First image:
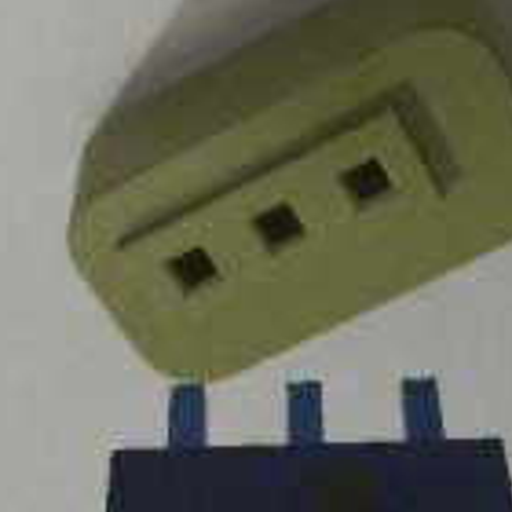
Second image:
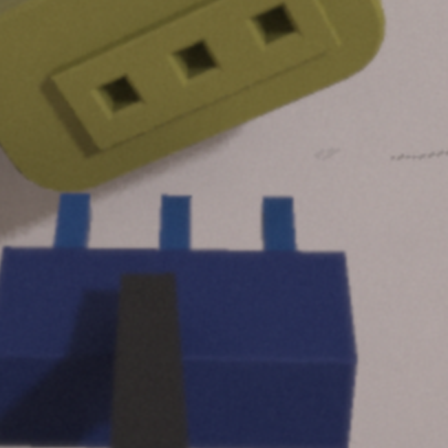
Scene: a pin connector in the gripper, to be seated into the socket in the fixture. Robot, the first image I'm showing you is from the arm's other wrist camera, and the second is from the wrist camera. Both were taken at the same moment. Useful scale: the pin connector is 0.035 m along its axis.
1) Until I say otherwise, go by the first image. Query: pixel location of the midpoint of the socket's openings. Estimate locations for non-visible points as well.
[280, 227]
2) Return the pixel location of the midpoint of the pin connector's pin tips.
[303, 395]
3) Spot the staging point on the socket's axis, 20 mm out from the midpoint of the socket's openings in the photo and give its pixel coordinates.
[281, 314]
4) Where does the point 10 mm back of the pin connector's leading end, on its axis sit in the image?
[306, 453]
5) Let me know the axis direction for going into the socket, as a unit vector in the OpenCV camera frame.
[-0.03, -0.59, 0.81]
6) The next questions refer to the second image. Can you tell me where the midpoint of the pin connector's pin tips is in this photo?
[176, 207]
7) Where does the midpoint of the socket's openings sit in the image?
[194, 63]
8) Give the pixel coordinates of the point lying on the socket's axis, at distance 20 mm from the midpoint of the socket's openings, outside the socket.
[194, 143]
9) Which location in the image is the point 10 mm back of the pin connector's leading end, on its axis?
[174, 257]
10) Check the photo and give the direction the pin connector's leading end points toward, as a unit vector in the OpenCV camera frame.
[0.04, -0.60, 0.80]
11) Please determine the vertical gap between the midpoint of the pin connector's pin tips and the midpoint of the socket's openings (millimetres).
35 mm
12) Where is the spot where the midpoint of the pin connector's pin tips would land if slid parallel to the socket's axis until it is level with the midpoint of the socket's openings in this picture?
[179, 58]
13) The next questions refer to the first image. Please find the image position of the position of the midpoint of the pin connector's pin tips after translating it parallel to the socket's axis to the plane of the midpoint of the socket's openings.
[297, 232]
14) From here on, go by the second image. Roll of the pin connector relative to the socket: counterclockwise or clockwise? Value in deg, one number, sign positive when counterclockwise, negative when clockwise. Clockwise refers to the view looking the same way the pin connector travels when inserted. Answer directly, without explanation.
-28.1
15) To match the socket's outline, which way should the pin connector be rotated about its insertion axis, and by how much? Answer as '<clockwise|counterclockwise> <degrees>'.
counterclockwise 28.1
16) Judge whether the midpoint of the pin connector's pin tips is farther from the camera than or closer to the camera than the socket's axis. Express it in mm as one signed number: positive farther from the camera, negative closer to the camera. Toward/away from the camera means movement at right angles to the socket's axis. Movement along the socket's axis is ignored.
-1
